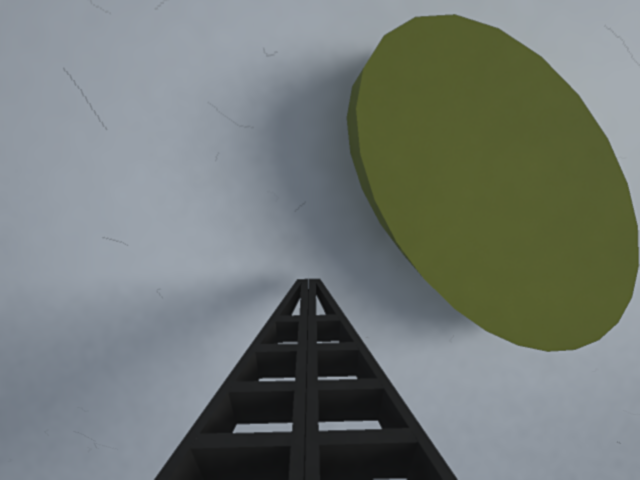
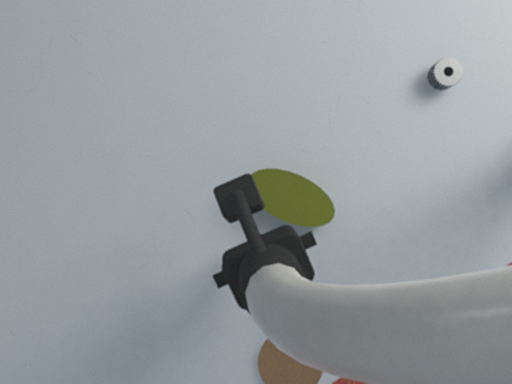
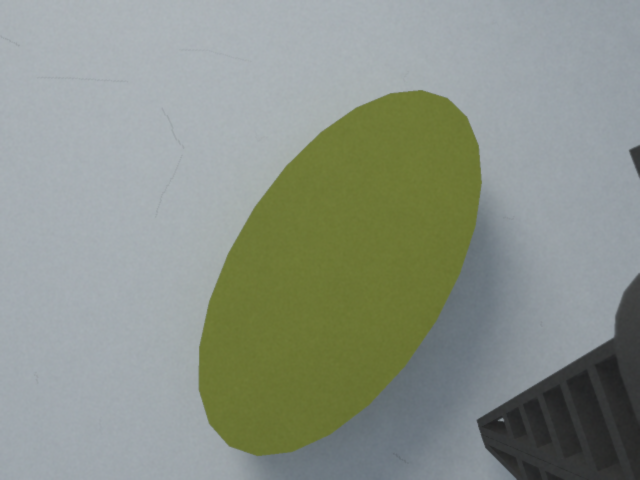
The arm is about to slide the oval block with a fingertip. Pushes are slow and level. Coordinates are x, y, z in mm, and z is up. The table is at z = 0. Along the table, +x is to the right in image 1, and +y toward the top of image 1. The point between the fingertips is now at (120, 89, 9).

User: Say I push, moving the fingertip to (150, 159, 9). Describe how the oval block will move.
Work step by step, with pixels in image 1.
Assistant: The push goes from (308, 284) to (406, 76).
In image 1, it goes mostly up.
The center of mass is at (487, 206). Projected to the push's height, it's at (483, 205).
The push's line passes left of the center of mass.
Pushing up, left of the center of mass, turns it clockwise.
Answer: It slides, and turns clockwise by about 30° (seen from above).

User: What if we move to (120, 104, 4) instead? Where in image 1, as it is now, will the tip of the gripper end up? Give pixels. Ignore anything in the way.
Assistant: (308, 242)
